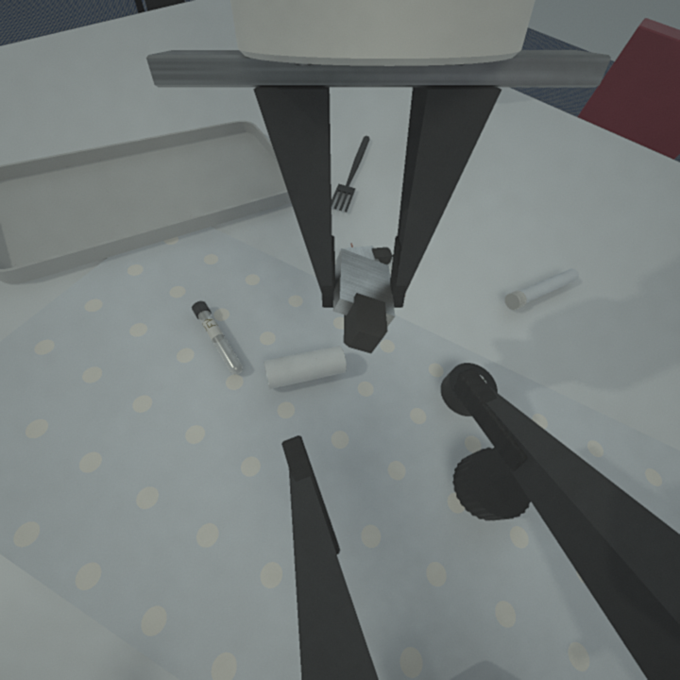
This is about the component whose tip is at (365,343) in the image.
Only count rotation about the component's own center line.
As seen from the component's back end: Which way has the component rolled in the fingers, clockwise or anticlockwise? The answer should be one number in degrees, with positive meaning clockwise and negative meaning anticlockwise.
-22
